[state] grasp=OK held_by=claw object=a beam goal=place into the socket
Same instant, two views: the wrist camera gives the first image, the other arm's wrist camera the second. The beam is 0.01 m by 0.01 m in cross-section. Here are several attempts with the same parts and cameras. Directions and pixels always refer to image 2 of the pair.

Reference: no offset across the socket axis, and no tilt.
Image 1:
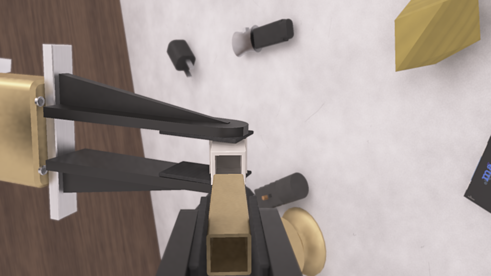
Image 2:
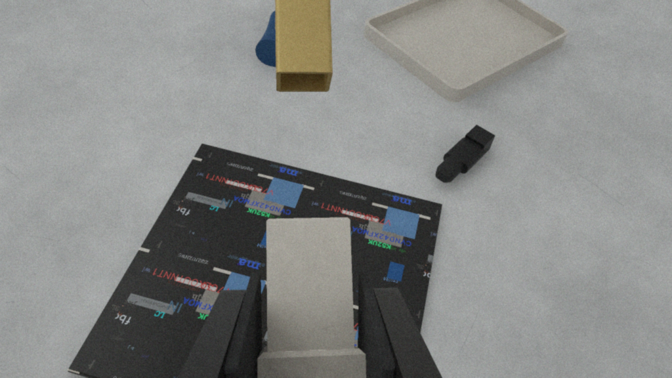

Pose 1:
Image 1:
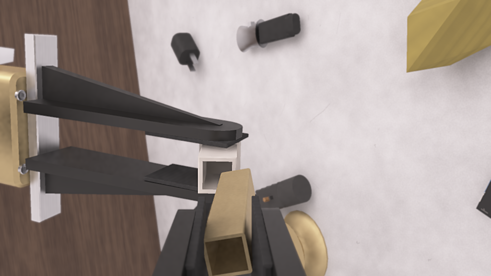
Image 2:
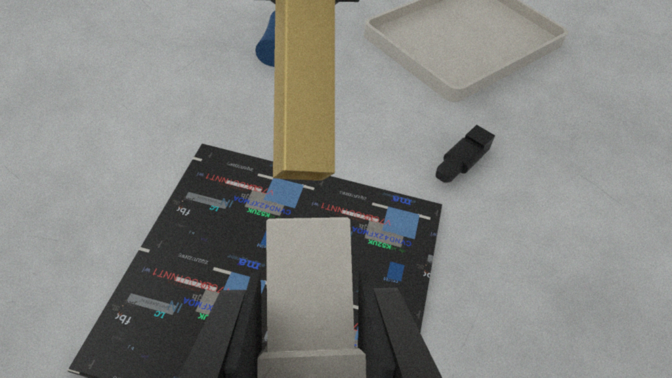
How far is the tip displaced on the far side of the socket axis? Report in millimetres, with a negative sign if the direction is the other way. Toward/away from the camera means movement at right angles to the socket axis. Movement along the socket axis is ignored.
+7.4
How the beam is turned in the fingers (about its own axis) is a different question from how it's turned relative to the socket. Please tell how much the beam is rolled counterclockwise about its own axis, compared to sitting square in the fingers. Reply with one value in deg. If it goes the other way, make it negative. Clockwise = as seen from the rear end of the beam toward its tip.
+11
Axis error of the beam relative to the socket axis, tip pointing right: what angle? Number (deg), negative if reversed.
-2
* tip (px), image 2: (303, 175)
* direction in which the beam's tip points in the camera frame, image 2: [0.00, 0.99, -0.15]
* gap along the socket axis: 10.2 mm

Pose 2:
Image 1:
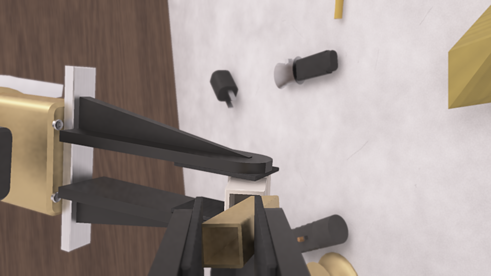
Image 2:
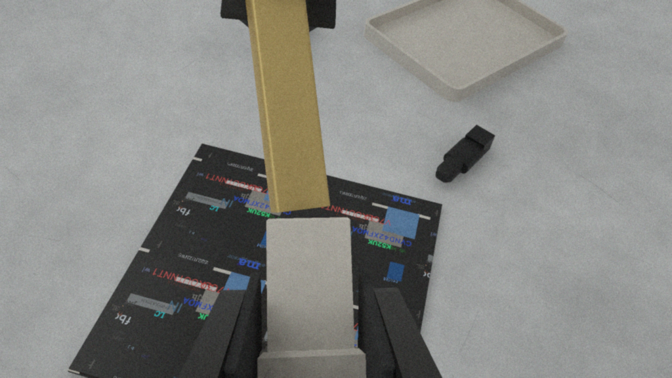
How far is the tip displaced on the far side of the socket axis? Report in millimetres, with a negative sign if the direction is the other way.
+7.2
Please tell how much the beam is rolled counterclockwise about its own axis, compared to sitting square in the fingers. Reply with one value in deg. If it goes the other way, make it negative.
+3
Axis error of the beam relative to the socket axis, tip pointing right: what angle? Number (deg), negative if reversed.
+6
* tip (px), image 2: (299, 209)
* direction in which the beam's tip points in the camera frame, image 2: [0.12, 0.99, -0.01]
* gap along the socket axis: 3.7 mm

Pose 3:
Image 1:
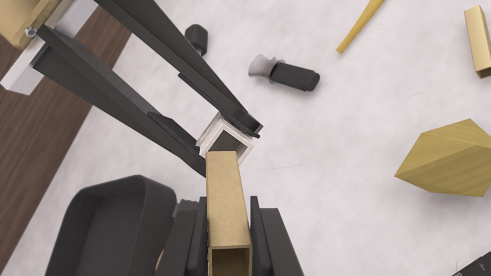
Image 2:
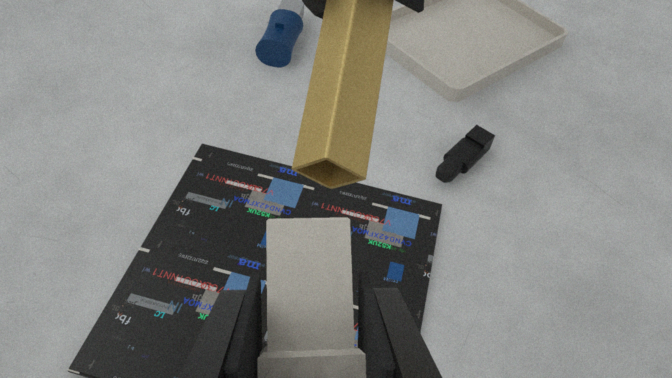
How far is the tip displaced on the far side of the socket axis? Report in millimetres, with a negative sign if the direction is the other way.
+0.4
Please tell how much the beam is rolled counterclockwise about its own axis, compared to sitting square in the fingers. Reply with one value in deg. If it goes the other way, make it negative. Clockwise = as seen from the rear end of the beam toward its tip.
-1
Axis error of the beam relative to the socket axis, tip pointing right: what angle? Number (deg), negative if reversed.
-11
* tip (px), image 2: (328, 174)
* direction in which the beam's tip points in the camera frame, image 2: [-0.16, 0.91, -0.38]
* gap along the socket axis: 8.8 mm
